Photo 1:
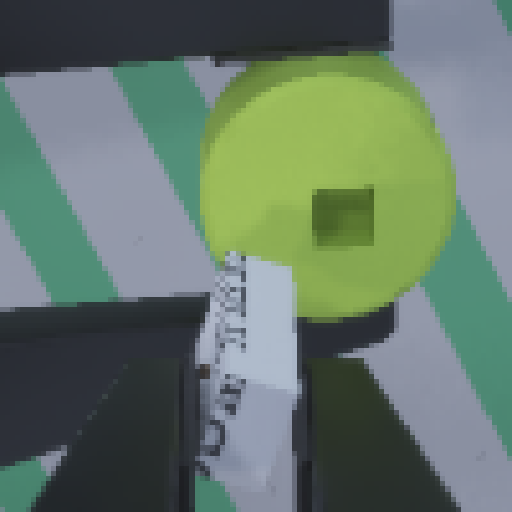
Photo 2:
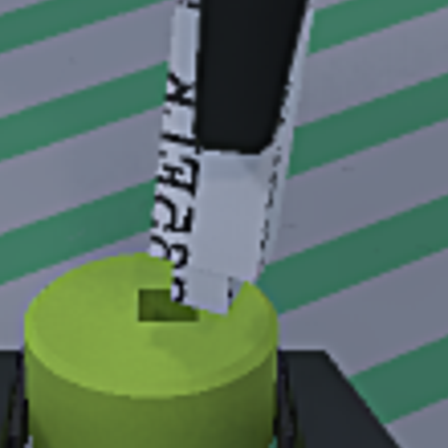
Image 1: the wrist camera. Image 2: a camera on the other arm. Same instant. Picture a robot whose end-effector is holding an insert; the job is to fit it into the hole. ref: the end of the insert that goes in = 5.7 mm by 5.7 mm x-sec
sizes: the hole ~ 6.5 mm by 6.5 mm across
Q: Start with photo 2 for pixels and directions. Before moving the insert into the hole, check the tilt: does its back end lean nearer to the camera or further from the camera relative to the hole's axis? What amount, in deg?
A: 2° nearer
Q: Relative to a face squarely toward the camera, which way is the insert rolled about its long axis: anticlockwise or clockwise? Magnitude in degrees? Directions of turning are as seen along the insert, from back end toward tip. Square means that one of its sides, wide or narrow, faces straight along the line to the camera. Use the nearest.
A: Hard to tell from this view: somewhere between 33° clockwise and 1° anticlockwise. I'd look again from closer, or from another side.
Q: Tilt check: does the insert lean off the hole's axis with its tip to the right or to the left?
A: Left
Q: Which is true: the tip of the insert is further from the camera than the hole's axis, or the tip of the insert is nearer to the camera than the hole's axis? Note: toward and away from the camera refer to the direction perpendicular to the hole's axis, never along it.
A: Nearer
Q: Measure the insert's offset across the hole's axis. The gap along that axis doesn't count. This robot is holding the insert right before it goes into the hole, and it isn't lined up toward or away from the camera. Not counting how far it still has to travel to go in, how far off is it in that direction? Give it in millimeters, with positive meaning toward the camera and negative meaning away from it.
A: +10.8 mm
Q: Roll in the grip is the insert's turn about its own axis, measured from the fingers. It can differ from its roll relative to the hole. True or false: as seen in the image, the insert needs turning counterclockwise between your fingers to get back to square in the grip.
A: True
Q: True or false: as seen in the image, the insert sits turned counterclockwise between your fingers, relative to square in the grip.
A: False
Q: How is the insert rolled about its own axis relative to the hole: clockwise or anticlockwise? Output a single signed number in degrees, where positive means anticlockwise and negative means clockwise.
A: -20
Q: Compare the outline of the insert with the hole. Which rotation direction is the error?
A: Clockwise
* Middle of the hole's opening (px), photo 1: (343, 218)
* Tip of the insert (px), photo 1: (245, 284)
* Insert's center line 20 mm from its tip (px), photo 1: (244, 378)
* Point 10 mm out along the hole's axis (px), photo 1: (351, 250)
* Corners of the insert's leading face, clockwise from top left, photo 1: (226, 252), (279, 267), (263, 315), (210, 300)
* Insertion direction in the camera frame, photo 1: [-0.03, -0.36, 0.93]
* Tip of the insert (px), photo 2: (206, 293)
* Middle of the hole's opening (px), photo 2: (167, 305)
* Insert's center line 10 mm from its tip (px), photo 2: (218, 206)
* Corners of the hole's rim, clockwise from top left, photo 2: (137, 289), (196, 289), (198, 322), (137, 322)
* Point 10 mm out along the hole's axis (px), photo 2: (168, 224)
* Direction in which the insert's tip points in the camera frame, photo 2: [-0.09, 0.81, 0.57]
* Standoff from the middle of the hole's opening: 8.3 mm
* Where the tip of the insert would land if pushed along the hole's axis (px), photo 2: (204, 363)
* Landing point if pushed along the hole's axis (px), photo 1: (242, 256)
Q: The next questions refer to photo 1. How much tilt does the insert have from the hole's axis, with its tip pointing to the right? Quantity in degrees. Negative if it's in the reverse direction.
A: +2
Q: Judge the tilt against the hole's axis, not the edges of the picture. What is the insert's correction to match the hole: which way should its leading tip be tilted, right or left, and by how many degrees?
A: Left, 2 degrees
